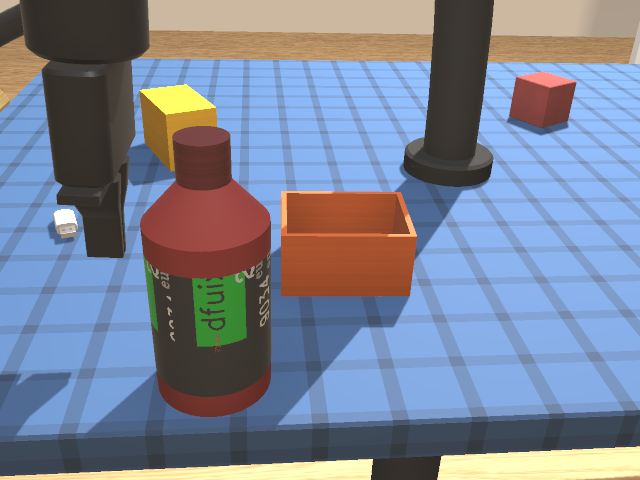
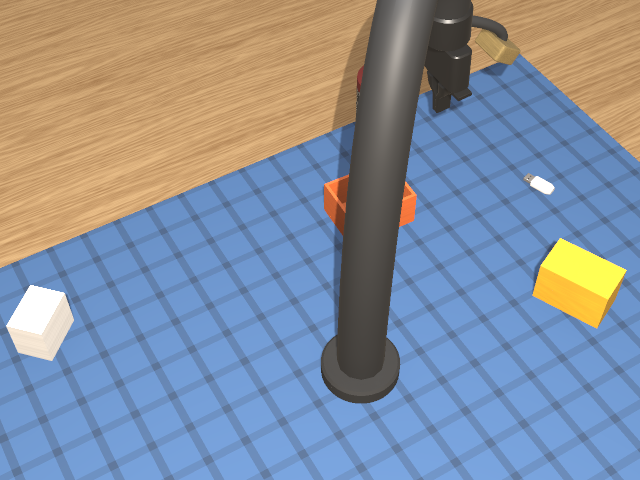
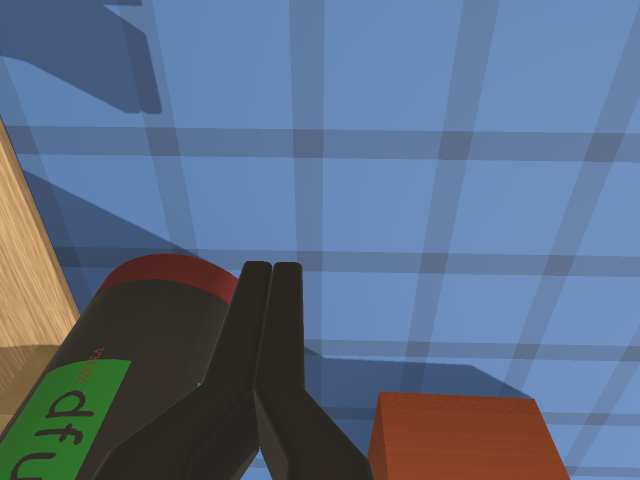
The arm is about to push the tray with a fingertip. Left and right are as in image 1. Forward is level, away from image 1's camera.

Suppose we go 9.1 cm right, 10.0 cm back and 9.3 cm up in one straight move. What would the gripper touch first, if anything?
The bottle
